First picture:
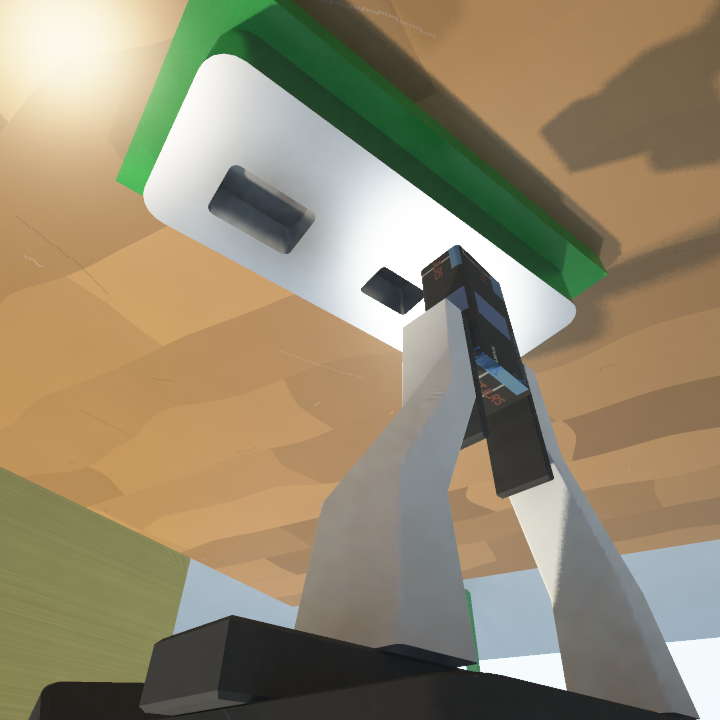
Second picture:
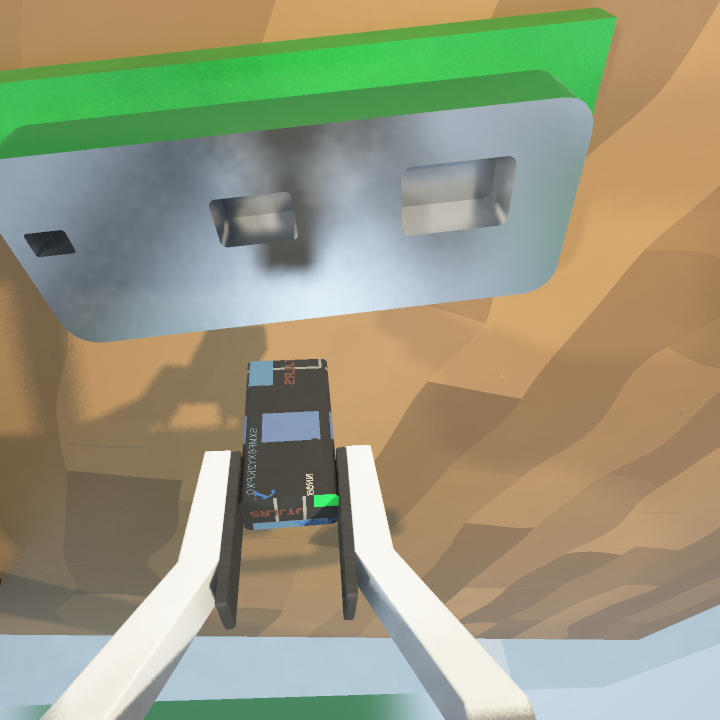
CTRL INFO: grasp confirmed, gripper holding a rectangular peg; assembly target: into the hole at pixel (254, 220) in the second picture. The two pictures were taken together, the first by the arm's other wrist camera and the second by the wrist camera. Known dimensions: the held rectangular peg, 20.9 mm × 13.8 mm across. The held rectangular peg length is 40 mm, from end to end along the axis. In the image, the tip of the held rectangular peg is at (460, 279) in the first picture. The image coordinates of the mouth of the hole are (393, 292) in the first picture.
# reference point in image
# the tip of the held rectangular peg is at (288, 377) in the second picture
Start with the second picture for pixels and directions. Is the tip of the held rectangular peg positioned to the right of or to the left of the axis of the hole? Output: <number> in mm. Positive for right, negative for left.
11
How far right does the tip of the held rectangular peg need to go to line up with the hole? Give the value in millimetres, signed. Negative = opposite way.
-11
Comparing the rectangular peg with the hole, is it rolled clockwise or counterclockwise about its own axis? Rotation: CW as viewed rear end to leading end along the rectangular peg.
clockwise
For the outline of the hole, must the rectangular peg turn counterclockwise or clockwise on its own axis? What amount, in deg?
7.5 deg counterclockwise
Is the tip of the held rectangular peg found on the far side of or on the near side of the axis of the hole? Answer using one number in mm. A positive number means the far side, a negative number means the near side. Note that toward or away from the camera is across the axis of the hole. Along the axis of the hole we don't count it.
31
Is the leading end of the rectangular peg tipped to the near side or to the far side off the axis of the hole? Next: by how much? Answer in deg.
0.6 deg to the near side
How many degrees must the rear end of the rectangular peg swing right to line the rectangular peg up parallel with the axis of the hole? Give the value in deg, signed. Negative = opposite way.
-0.8
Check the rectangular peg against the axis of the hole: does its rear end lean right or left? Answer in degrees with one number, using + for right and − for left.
0.8
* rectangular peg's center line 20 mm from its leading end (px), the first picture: (470, 327)
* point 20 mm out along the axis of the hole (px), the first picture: (395, 330)
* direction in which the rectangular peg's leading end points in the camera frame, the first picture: [0.01, -0.73, 0.68]
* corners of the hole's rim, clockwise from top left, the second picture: (207, 200), (290, 191), (299, 239), (222, 248)
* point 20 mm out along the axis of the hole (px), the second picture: (250, 264)
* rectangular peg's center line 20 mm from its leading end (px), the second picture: (289, 438)
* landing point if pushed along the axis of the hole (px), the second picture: (288, 312)
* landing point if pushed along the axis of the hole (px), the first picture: (450, 225)
